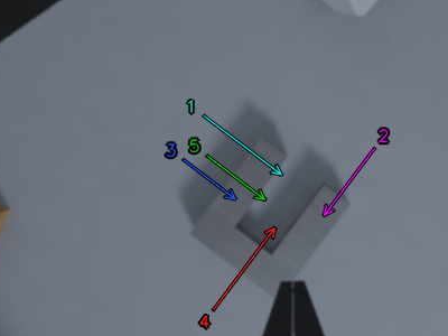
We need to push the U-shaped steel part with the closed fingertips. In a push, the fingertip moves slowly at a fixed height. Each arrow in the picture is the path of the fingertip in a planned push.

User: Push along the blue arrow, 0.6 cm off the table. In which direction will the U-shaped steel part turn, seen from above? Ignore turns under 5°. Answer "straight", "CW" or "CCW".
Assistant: straight
